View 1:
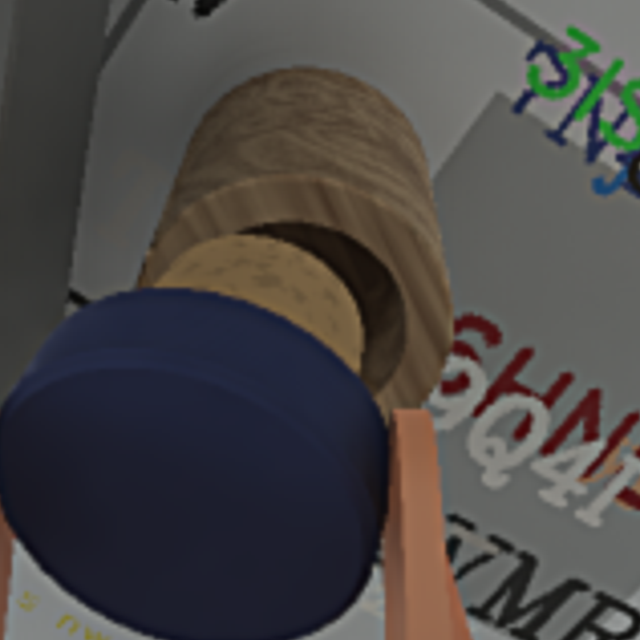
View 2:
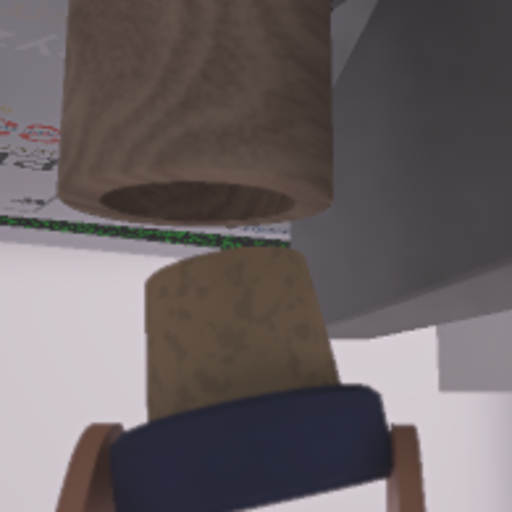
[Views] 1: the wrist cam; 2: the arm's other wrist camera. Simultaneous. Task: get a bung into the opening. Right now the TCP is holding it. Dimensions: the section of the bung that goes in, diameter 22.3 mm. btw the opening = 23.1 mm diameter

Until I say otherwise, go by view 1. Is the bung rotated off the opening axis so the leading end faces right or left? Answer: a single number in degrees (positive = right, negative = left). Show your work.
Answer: Leading end at (258, 326)
20 mm back along its center line: (198, 462)
If it were straight, that would be at (241, 438)
The difference has a component of 40.7 px left
At about 12.61 px/mm, that's 40.7 / 12.61 = 3.2 mm
Its tail end leans asin(3.2 / 20) = 9° that way, so its leading end points right
=> +9
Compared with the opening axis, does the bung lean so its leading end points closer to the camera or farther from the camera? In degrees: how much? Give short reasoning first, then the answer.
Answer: Leading end at (258, 326)
20 mm back along its center line: (198, 462)
If it were straight, that would be at (241, 438)
The difference has a component of 32.7 px farther from the camera
At about 10.46 px/mm, that's 32.7 / 10.46 = 3.1 mm
Its tail end leans asin(3.1 / 20) = 9° that way, so its leading end points closer to the camera
=> closer, 9 deg
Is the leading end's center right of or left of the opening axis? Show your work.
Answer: Leading end at (258, 326), opening at (292, 327)
Gap along the axis ≈ 8.0 mm
Pushed straight in, it lands at (263, 290)
Its miss has a component of 32.8 px left
Scale that way ≈ 10.07 px/mm
Offset = 32.8 / 10.07 = 3.3 mm
=> left
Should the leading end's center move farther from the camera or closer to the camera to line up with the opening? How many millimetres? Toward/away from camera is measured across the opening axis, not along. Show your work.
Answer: View 1: leading end at (258, 326), opening at (292, 327)
View 2: leading end at (226, 273), opening at (199, 203)
Let g be the gap along the axis, d the offset away from view 1's camera, and s the offset to the right in view 1
s ≈ -3.3 mm
In view 1 it looks 0.2 mm out along the axis: 0.45 g + 0.89 d + 0.03 s = 0.2
In view 2 it looks 8.6 mm out along the axis: 0.98 g - 0.21 d + 0.01 s = 8.6
Solving: g = 8.0 mm, d = -3.7 mm
=> farther, 3.7 mm
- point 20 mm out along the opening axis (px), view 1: (282, 430)
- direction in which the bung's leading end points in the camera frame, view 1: [0.18, -0.37, 0.91]
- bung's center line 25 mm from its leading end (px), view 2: (259, 484)
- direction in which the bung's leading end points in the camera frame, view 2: [-0.20, -0.92, 0.34]
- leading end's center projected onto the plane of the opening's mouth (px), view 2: (227, 210)
